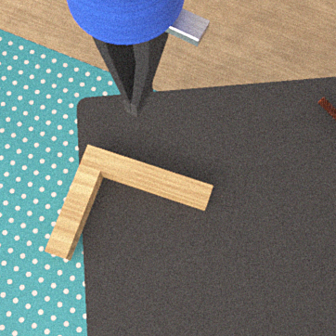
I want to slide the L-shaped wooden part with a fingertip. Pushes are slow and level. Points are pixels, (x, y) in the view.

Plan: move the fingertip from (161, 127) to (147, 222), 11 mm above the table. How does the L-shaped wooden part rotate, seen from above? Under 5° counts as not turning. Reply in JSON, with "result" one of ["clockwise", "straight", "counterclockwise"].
{"result": "clockwise"}
